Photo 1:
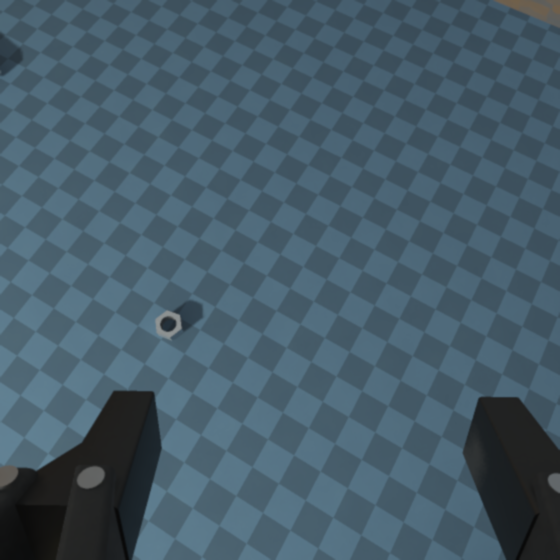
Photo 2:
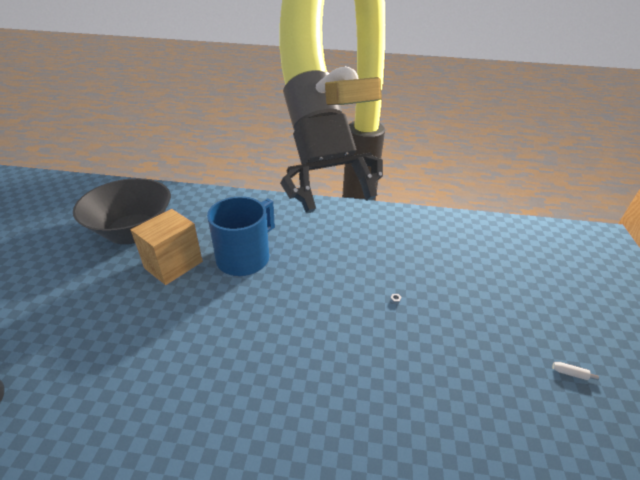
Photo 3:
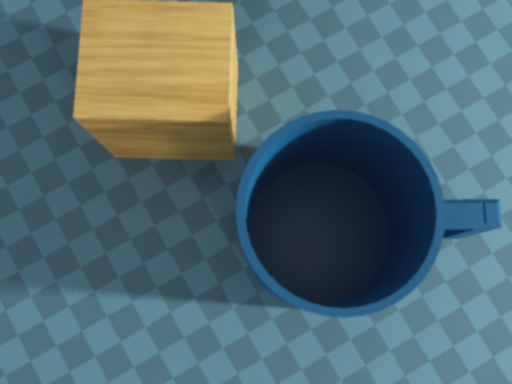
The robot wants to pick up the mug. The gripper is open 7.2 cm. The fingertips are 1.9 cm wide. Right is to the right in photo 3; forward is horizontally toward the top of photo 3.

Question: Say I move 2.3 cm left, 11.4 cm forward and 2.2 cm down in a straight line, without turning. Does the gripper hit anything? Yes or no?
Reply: No
